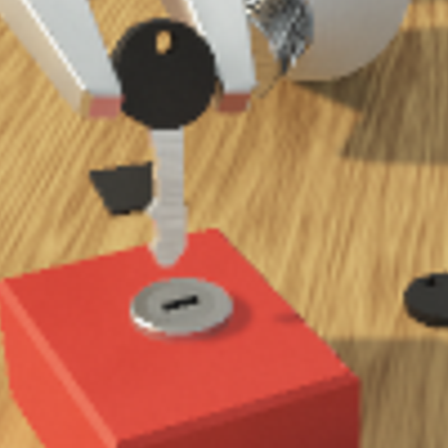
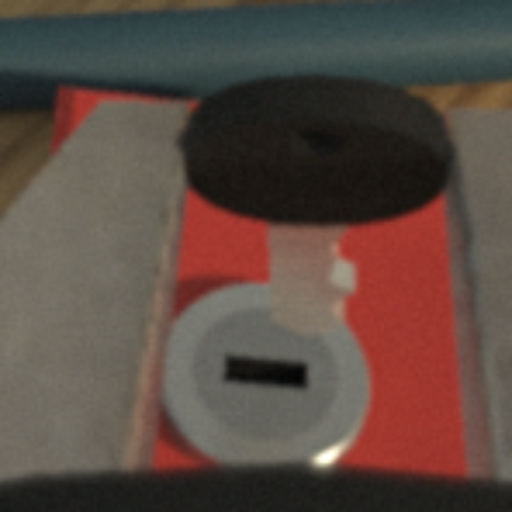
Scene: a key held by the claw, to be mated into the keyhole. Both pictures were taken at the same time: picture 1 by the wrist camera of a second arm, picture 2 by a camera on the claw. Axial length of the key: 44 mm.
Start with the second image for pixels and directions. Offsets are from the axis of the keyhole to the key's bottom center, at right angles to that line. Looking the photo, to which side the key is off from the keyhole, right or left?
Right
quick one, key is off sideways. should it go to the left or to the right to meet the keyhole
to the left
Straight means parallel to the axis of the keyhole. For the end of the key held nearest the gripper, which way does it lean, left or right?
left
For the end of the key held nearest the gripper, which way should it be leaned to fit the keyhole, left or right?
right
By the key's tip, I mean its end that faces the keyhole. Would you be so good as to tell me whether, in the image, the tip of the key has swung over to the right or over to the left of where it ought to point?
It has swung 6° over to the right.
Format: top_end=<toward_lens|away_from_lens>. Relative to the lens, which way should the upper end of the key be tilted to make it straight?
top_end=away_from_lens
